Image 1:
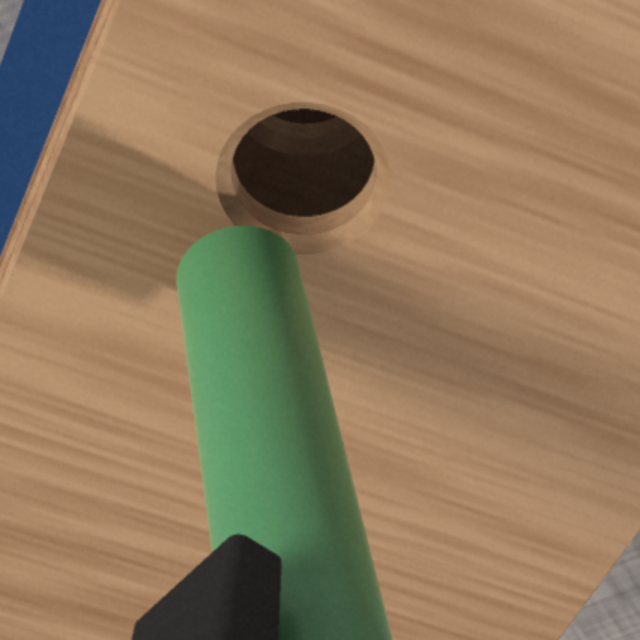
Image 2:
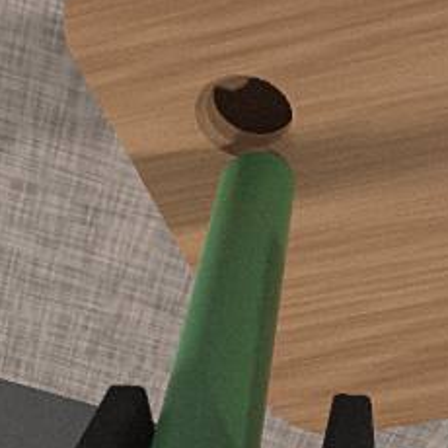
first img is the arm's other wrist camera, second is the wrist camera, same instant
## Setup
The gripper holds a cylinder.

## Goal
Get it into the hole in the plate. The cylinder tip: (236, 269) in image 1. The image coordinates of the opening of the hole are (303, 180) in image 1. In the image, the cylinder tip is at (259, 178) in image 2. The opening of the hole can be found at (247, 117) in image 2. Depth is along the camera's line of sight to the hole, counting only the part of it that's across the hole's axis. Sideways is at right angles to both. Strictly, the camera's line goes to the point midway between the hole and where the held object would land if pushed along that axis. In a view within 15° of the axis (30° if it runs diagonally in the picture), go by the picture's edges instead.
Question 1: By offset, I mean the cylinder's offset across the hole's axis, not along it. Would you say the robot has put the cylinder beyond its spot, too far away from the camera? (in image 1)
Yes

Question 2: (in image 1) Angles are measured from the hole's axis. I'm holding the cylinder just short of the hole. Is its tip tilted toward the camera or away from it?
Toward the camera.

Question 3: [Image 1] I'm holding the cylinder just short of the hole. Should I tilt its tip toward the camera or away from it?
Away from the camera.

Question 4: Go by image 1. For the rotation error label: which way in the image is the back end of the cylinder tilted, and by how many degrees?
Right, 9.2°
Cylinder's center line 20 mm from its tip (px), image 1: (264, 415)
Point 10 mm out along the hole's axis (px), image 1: (302, 240)
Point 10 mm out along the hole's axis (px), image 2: (227, 160)
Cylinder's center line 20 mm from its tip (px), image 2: (241, 269)
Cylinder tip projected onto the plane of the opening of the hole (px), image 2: (260, 174)
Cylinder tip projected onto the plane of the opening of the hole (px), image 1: (237, 263)

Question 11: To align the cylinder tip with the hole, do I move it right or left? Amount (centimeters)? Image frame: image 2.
0.54 cm left

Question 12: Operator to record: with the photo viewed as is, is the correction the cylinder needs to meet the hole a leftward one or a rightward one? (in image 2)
Leftward

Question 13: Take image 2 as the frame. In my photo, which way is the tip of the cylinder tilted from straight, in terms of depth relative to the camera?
Away from the camera

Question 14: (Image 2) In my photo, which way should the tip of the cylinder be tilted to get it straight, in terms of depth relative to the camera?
Toward the camera
